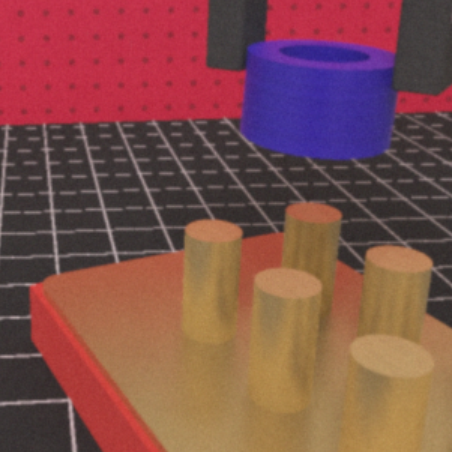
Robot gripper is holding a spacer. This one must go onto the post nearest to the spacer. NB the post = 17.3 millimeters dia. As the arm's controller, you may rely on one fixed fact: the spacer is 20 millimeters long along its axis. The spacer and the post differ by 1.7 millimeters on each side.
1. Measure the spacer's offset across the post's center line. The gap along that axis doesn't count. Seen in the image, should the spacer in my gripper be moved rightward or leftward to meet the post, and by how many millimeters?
Leftward, 3.0 mm
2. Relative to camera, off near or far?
Near
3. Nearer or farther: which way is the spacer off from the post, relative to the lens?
Nearer
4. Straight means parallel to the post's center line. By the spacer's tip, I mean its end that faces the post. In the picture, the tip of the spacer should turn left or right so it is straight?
right
